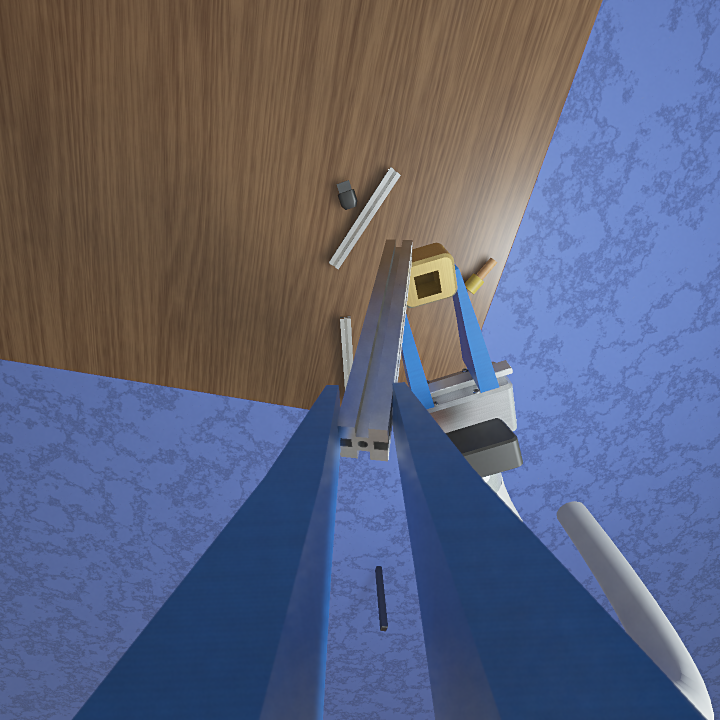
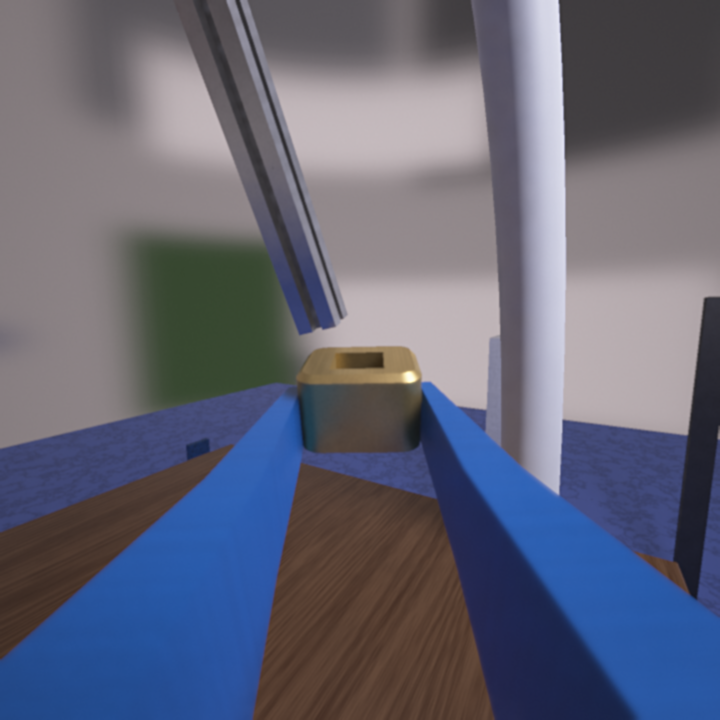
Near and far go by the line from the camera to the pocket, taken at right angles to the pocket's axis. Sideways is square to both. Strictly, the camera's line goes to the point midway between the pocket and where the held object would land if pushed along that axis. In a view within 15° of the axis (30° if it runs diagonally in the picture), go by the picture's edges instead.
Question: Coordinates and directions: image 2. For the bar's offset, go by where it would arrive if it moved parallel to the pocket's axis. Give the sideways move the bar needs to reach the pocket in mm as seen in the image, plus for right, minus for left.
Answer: +10.8 mm
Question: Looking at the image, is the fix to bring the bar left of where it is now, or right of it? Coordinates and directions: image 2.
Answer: The fix is to bring it right.
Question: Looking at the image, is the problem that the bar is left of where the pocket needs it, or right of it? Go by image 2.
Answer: It's left of it.
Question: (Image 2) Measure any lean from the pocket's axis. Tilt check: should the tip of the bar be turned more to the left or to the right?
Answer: left
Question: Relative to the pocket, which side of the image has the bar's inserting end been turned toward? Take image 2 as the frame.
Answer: Right
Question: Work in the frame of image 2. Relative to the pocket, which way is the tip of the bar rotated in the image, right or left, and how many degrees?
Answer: Right, 15 degrees
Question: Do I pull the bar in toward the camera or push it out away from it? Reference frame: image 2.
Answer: Pull it in toward the camera, 29.1 mm.
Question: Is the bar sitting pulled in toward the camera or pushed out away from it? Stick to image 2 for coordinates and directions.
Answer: Pushed out away from the camera, 29.1 mm.
